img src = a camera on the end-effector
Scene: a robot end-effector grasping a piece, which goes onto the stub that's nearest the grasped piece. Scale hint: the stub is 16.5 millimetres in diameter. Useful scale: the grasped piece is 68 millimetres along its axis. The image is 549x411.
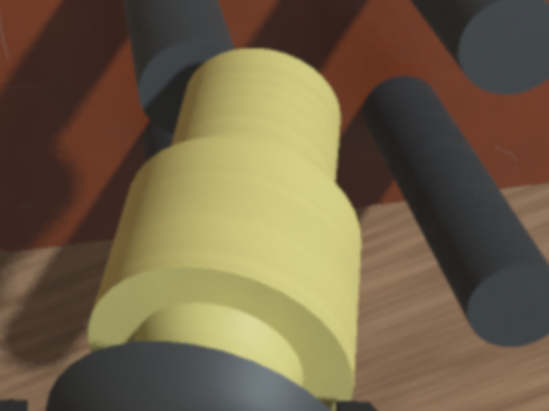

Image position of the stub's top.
(192, 90)

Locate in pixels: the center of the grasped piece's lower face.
(261, 109)

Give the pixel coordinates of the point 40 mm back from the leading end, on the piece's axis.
(222, 328)

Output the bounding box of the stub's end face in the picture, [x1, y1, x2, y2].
[138, 42, 245, 136]

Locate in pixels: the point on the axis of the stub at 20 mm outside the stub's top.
(210, 164)

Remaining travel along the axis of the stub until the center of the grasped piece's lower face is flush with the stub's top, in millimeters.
7 mm

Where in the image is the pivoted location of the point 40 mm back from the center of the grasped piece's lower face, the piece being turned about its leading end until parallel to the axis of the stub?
(327, 293)

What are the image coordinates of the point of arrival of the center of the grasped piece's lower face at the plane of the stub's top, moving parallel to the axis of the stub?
(252, 85)

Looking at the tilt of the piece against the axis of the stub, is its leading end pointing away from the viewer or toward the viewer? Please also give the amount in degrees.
toward, 5°

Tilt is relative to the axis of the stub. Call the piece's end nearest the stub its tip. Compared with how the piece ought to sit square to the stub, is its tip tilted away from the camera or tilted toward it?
Toward it

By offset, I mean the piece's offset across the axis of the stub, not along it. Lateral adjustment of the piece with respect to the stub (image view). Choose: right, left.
Left

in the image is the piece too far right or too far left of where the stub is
too far right

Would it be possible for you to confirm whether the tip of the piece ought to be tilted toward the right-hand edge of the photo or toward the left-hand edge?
It ought to be tilted toward the left-hand edge.

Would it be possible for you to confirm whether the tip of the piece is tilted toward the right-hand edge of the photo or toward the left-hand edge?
It is tilted toward the right-hand edge.
